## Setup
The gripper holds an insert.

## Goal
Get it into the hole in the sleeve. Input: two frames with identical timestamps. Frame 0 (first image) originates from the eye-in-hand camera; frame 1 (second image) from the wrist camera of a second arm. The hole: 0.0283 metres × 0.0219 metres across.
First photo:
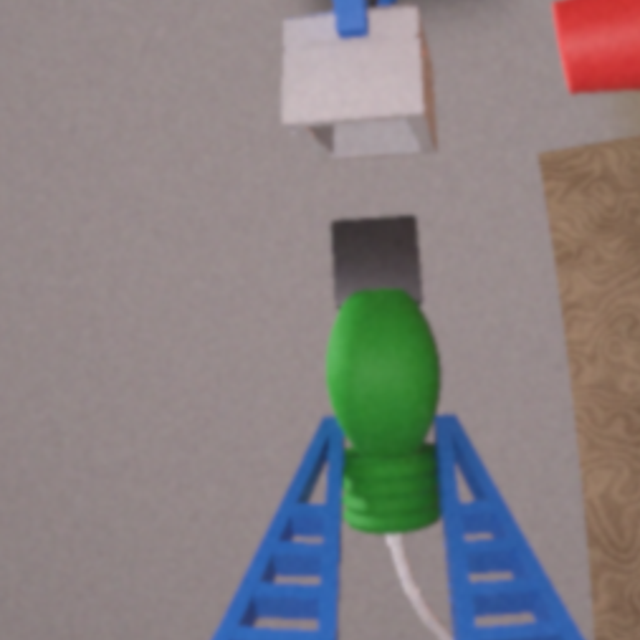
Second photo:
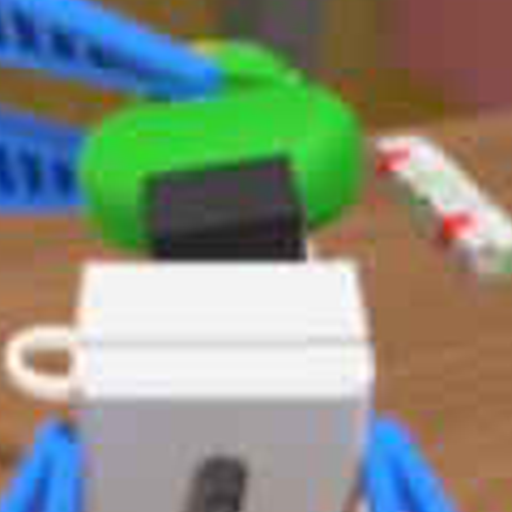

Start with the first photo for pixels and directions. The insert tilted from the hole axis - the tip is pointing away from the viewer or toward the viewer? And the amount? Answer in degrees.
2 deg away

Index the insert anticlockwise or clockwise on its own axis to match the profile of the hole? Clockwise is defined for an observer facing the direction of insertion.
anticlockwise

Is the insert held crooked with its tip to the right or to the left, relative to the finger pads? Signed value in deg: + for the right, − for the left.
-3

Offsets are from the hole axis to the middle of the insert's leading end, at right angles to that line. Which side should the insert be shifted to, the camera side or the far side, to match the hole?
The camera side, 2.1 mm.

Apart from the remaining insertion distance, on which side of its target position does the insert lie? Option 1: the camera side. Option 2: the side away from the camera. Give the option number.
2

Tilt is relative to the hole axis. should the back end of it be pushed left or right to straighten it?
left

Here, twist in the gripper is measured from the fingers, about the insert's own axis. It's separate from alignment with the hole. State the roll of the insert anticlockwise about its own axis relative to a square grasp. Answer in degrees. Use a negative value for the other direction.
+1
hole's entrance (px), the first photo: (367, 140)
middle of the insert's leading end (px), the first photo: (374, 227)
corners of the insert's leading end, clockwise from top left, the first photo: (332, 219), (414, 214), (410, 233), (339, 238)
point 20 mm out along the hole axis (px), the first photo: (369, 225)
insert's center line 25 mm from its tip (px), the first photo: (381, 336)
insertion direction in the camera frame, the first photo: [-0.04, -0.97, 0.24]
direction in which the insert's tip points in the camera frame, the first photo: [-0.07, -0.96, 0.28]
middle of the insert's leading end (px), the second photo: (231, 269)
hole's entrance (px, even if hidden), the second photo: (218, 347)
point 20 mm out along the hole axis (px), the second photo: (216, 266)
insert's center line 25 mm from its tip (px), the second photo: (222, 190)
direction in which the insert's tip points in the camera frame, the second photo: [0.04, 0.35, -0.94]
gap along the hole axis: 20.1 mm
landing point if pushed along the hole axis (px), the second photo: (234, 350)
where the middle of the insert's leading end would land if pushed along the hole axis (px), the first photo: (371, 142)
